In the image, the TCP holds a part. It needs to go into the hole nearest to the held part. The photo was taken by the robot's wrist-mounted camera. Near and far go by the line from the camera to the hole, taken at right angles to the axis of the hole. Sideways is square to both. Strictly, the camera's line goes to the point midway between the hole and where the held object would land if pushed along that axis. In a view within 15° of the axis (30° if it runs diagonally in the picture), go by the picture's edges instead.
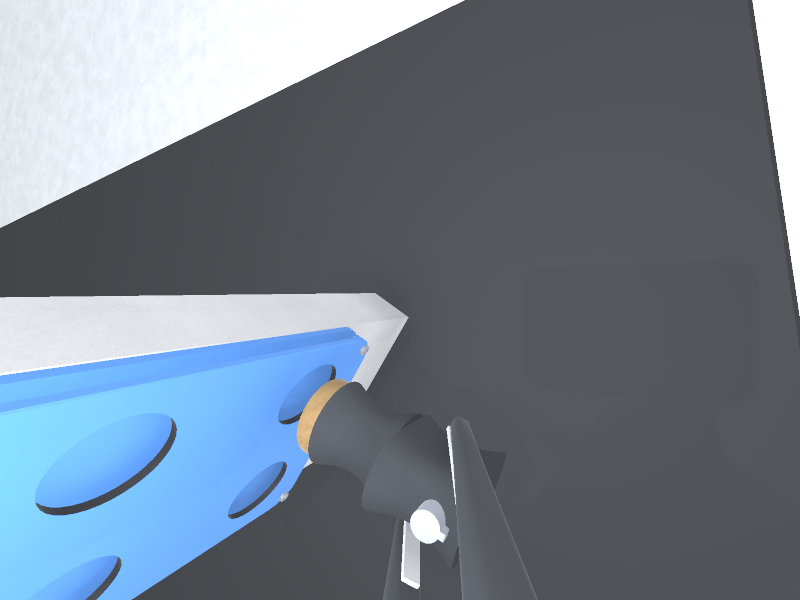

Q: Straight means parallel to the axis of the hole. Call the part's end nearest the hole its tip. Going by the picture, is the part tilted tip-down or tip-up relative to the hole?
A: tip-down
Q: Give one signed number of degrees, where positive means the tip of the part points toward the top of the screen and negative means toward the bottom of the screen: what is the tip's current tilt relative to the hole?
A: -11.3
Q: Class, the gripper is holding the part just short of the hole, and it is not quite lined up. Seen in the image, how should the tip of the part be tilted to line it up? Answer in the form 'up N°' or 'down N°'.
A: up 11.3°
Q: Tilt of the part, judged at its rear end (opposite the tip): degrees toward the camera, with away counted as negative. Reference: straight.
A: 8.9°
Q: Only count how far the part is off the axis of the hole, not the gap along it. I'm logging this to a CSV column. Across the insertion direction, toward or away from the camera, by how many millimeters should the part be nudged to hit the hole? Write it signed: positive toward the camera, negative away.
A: -3.7
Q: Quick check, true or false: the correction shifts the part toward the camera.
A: False
